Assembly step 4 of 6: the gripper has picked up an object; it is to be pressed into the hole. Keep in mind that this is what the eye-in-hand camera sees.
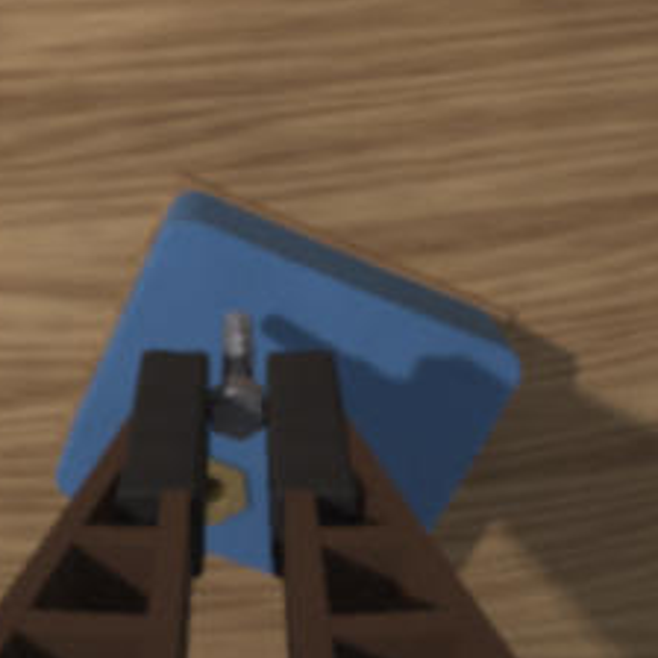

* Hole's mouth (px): (209, 492)
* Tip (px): (238, 323)
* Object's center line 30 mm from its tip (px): (237, 404)
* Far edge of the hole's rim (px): (208, 505)
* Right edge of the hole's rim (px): (224, 493)
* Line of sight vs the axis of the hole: 31°
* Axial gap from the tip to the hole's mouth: 7.0 mm
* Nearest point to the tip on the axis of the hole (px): (208, 512)
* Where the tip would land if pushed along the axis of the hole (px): (238, 308)
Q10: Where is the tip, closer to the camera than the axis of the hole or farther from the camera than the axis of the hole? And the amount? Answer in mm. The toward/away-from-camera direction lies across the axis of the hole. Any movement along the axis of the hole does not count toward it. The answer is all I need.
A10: Closer, 38.4 mm
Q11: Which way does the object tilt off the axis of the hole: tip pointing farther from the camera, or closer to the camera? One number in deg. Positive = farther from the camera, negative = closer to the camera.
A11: -2
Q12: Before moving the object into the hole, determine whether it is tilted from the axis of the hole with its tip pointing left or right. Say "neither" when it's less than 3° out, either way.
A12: neither
